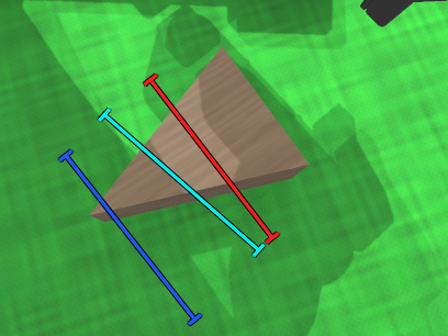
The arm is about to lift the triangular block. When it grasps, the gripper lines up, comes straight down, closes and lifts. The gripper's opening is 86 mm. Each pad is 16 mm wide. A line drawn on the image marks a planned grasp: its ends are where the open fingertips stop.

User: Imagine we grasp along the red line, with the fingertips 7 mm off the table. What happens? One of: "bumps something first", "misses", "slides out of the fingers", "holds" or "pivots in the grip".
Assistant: holds
